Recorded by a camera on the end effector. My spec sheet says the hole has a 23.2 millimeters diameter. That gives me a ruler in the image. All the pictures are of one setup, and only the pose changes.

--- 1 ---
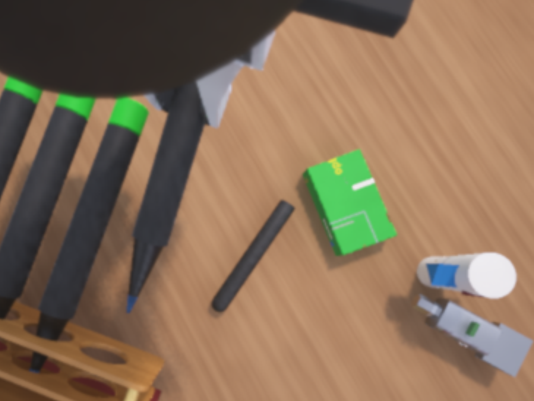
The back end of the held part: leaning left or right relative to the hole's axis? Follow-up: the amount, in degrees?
left, 3°
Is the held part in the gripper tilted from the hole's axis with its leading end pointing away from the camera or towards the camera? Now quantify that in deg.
away, 12°
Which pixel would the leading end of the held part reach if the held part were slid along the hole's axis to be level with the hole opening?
(112, 355)
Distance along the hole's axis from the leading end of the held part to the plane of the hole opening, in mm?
21 mm

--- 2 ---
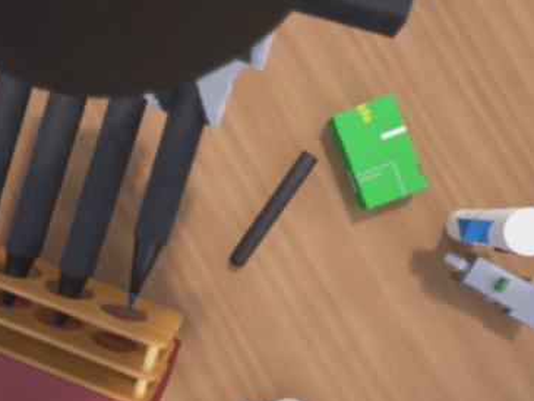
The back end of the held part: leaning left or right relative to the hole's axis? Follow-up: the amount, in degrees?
left, 1°
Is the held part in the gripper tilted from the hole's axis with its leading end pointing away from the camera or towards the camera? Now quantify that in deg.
away, 6°
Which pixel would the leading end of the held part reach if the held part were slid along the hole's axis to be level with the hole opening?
(128, 309)
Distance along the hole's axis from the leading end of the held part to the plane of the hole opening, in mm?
0 mm

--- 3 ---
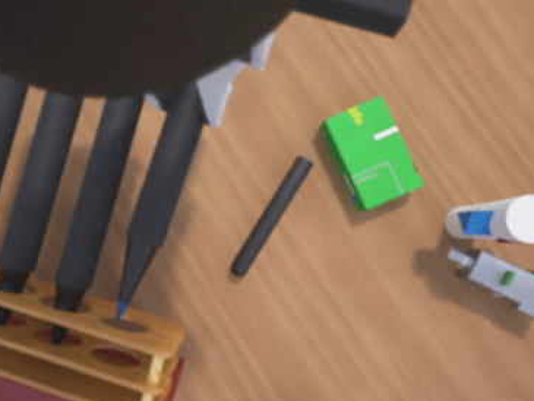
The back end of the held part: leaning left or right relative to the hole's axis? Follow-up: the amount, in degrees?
right, 3°
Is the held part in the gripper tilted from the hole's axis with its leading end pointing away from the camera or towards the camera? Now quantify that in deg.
away, 1°
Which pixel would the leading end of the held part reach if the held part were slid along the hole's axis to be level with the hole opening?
(115, 325)
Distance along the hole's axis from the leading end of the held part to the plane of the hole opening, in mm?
2 mm

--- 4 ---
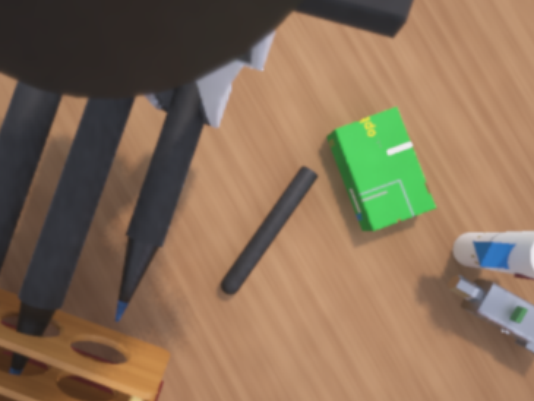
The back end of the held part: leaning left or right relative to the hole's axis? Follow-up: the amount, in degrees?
left, 1°
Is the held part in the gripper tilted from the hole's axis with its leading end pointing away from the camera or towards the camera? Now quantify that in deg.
0°
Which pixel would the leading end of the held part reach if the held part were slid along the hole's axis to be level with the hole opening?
(111, 337)
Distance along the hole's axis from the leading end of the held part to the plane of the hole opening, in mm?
7 mm

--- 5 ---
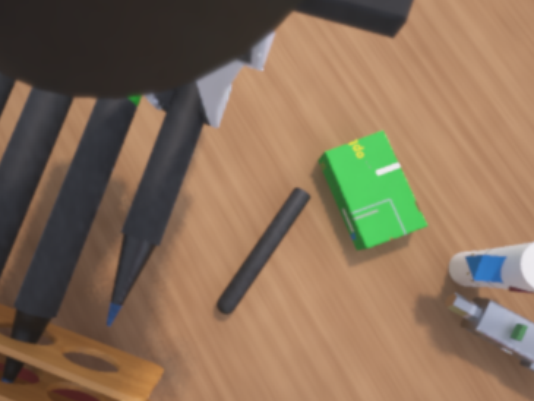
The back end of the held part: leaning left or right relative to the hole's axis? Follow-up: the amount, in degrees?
0°
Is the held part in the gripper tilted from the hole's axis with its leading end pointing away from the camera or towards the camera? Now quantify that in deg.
0°
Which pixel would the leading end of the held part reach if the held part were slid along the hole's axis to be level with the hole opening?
(96, 357)
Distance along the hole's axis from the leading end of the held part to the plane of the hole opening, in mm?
13 mm

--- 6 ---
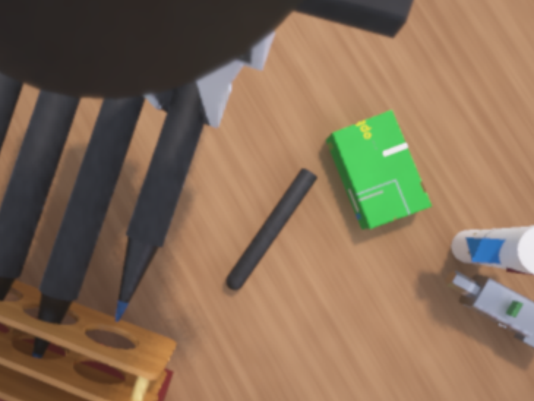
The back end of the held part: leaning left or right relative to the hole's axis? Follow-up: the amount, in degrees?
0°
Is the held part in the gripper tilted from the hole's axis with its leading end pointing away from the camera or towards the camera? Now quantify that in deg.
0°
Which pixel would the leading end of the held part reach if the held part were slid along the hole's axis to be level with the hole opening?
(111, 336)
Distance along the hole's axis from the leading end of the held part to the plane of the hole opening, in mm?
7 mm

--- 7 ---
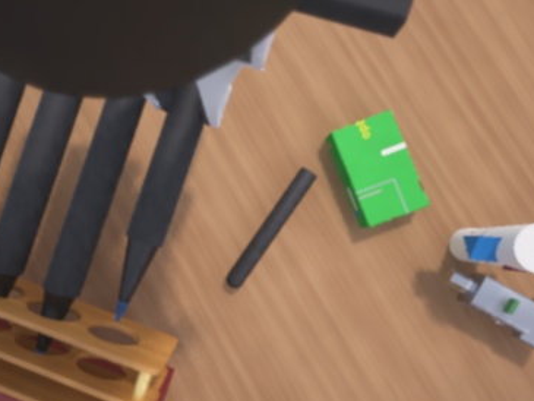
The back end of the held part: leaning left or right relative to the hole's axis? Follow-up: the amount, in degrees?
0°
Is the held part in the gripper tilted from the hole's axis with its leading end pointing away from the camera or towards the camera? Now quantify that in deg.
0°
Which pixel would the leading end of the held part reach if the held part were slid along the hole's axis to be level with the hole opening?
(112, 334)
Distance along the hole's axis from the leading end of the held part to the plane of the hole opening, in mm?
6 mm
